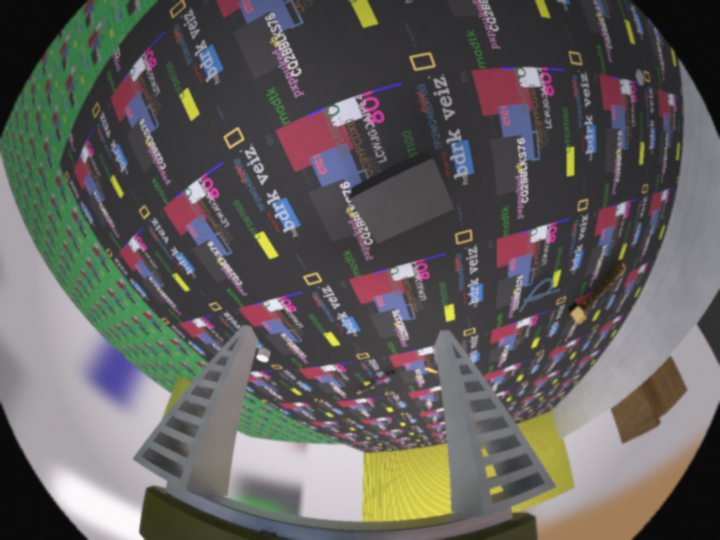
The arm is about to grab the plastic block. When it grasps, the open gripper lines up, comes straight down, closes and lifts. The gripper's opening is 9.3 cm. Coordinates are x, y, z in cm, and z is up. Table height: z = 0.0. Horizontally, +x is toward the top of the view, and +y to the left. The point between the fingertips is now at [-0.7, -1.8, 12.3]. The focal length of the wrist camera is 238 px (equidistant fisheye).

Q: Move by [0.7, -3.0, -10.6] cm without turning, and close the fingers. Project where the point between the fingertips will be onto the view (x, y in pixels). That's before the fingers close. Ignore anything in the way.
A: [389, 224]

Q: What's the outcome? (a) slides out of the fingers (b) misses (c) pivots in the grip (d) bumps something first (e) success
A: a

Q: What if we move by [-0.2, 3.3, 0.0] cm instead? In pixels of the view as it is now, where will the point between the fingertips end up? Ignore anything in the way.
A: [279, 337]

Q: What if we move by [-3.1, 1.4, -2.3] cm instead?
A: [327, 336]

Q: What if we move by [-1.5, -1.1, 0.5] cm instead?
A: [365, 364]

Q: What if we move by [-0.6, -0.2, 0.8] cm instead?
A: [346, 359]
